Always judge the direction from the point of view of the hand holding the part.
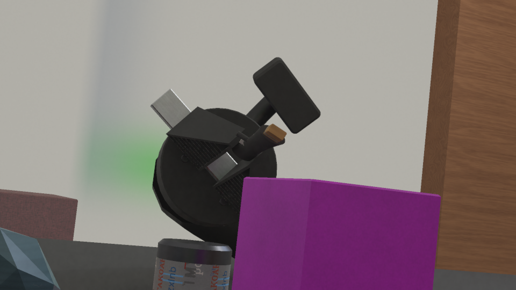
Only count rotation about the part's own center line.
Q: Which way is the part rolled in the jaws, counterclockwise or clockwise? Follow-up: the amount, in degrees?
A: clockwise, 16°

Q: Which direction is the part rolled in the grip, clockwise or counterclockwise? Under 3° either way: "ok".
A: clockwise
